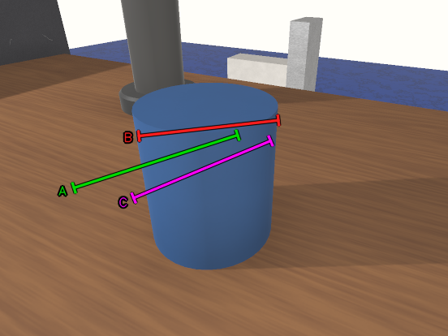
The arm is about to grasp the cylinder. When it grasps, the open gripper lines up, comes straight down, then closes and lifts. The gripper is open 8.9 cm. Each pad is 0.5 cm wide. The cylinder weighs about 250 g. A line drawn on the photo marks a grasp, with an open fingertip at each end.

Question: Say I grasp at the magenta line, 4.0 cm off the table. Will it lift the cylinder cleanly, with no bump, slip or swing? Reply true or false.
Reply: true
